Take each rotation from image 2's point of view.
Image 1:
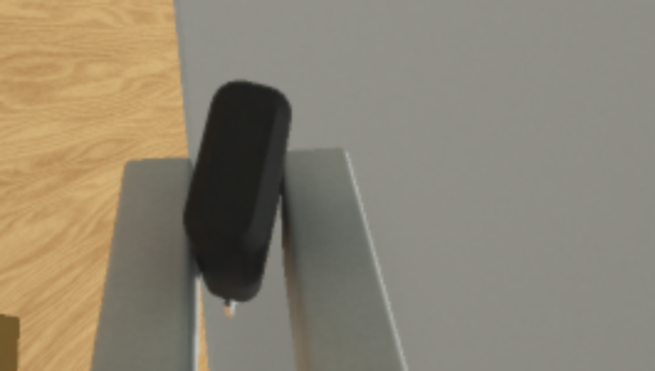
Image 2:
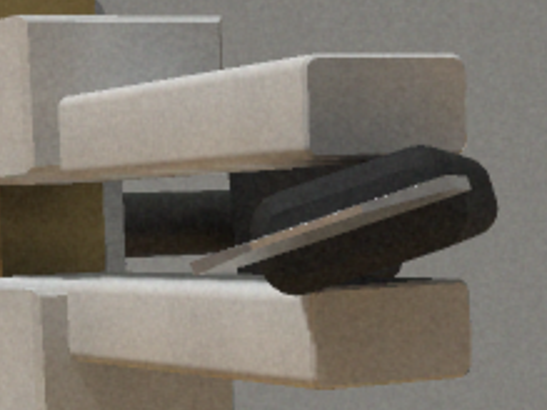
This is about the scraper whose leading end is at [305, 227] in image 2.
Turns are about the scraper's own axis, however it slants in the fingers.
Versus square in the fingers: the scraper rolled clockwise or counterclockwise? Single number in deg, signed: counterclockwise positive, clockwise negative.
16
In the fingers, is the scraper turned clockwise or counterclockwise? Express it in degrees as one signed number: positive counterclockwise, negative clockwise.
16
